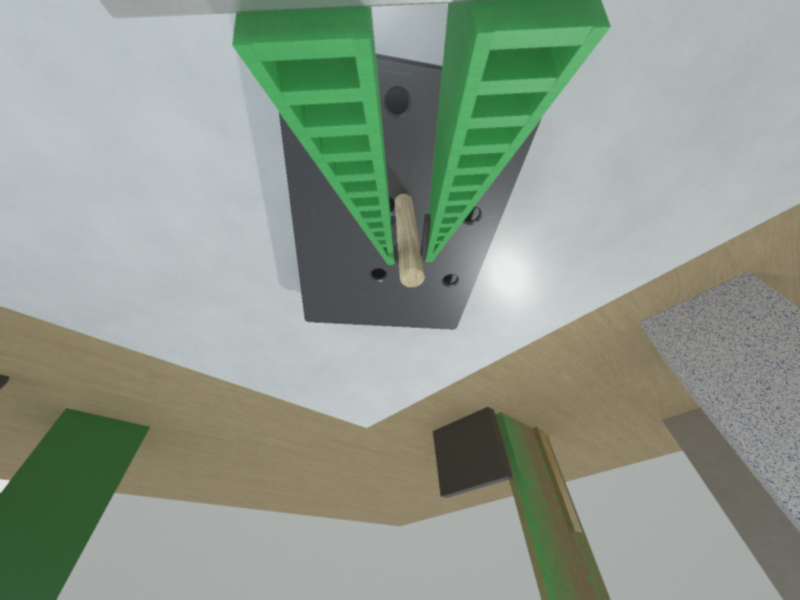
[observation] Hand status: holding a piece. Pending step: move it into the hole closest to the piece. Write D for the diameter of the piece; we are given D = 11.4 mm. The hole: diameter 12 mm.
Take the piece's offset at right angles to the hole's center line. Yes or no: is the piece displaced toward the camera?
Yes
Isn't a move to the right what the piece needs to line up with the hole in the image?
No
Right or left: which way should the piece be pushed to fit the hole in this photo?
It should be pushed to the left.
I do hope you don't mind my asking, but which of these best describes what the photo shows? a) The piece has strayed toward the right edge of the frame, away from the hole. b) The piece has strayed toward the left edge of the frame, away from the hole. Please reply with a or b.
a
